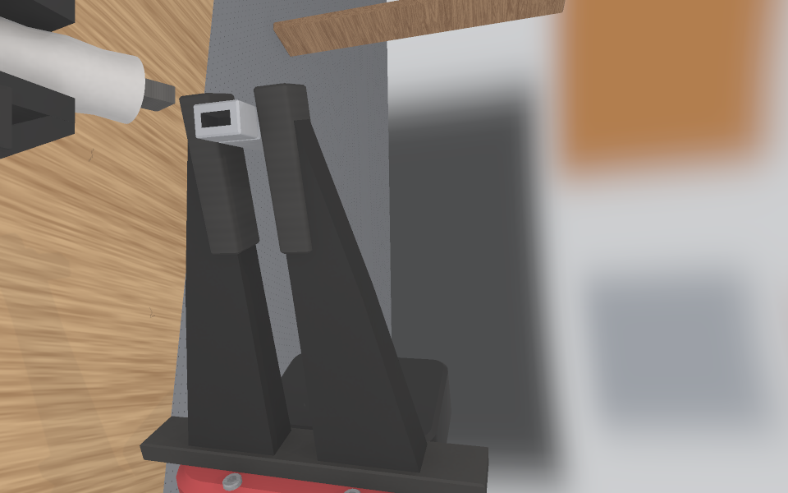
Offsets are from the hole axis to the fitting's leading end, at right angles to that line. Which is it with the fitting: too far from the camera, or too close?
Too close to the camera, 3.1 mm.

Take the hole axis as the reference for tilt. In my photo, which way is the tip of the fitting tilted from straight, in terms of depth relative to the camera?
Toward the camera

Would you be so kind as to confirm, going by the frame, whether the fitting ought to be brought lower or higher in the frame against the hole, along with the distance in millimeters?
Lower, 0.9 mm
